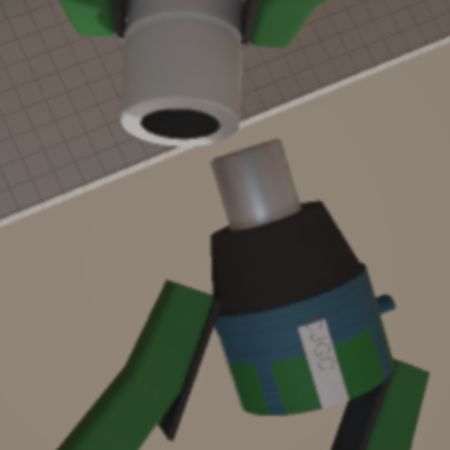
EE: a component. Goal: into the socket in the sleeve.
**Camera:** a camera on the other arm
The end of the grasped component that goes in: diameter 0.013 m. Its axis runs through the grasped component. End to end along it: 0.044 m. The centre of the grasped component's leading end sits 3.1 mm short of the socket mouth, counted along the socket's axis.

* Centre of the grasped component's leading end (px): (244, 148)
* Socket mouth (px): (180, 124)
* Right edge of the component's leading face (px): (278, 138)
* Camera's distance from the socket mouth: 14.4 cm
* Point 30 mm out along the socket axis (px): (173, 296)
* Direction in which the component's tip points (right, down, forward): [-0.30, -0.94, -0.14]
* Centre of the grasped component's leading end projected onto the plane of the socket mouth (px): (245, 132)
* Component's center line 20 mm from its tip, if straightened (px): (242, 260)
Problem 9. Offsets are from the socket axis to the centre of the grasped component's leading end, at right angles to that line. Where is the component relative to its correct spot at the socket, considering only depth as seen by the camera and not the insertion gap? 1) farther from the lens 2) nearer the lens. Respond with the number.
1
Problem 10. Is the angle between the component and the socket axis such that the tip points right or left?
Left
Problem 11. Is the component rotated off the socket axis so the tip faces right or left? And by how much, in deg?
19° left
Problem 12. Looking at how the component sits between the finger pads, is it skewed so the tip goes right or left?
Left
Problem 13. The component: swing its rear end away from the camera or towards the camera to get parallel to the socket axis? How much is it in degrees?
23° towards
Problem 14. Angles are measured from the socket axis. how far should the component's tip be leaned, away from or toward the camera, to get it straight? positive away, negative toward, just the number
+23°
